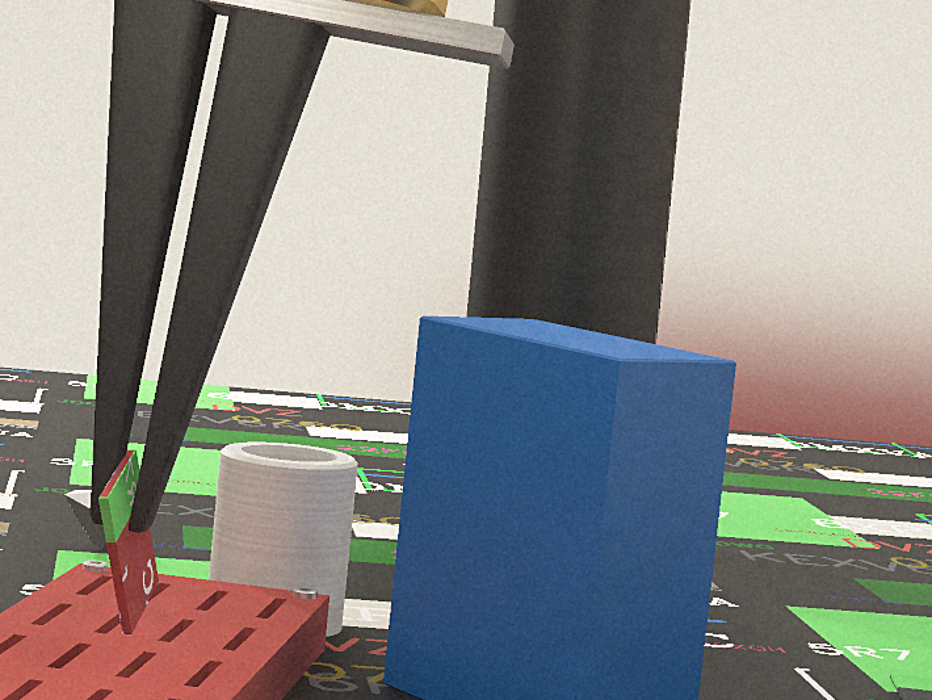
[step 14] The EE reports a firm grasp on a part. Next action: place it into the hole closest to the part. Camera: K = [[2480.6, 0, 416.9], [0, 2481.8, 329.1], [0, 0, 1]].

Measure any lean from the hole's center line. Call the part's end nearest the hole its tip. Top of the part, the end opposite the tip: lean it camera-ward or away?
Away

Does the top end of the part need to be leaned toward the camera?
No

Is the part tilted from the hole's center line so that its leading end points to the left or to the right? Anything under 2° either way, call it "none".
right

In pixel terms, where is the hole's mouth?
(136, 664)

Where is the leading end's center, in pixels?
(141, 607)

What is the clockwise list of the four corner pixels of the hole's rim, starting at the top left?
(114, 676), (144, 651), (157, 653), (128, 677)

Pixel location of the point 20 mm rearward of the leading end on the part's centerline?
(126, 524)

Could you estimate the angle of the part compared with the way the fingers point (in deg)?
27

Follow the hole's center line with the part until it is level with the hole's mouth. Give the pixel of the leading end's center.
(136, 664)

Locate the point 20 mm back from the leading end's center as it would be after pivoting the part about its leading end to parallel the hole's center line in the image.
(149, 516)

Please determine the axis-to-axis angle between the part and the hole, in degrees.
20
